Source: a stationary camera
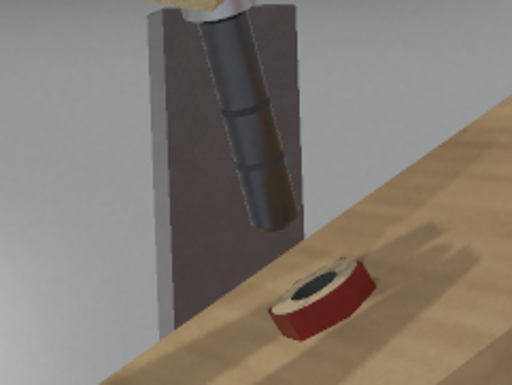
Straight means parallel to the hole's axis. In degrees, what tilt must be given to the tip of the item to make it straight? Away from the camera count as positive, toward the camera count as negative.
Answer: -10°

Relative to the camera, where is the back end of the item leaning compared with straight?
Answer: Toward the camera

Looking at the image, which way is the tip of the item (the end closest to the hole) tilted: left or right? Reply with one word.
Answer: left

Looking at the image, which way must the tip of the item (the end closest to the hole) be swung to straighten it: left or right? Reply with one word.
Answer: right
